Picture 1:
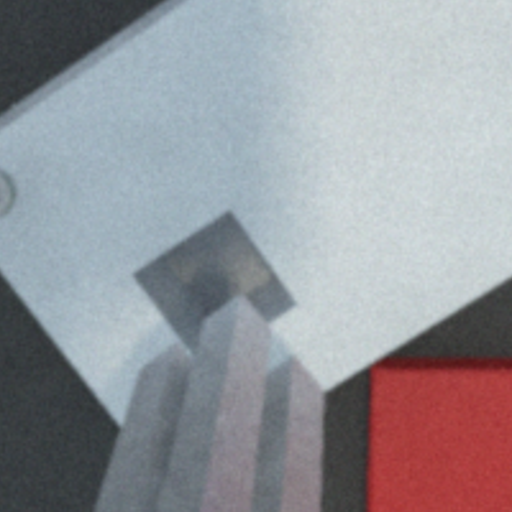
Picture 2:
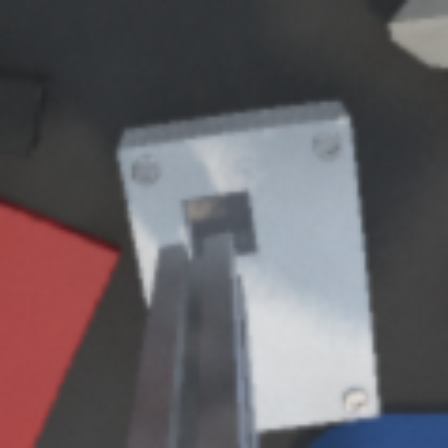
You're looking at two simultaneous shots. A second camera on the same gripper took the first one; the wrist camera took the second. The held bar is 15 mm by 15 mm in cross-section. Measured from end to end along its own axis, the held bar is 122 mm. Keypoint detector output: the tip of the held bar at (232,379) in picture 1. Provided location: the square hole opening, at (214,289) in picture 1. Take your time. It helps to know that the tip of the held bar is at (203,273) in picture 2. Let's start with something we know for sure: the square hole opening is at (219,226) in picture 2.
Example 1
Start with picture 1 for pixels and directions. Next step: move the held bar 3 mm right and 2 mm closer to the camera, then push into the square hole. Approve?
Not yet. That move goes the wrong way. Roll the held bar 4.8° clockwise, as seen from its tail end. Shift the held bar 3 mm left and 2 mm closer to the camera. Then guide it straight in.
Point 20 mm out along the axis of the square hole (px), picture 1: (206,342)
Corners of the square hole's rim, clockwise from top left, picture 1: (131,274), (230,209), (298,305), (200,367)
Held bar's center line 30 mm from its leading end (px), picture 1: (212,492)
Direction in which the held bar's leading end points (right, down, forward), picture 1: [0.04, -0.37, 0.93]
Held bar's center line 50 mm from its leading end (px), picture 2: (199,370)
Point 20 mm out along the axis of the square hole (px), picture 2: (220,255)
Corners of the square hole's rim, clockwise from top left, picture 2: (180,199), (248,190), (258,253), (191,262)
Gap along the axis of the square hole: 26 mm
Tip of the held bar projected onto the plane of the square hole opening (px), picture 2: (204,234)
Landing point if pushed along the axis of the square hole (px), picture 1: (239,307)
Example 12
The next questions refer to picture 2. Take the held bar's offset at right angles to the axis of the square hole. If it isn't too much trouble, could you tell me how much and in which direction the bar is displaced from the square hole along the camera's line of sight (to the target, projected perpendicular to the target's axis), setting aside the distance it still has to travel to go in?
2 mm away from the camera
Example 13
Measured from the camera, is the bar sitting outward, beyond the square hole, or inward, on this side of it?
Outward
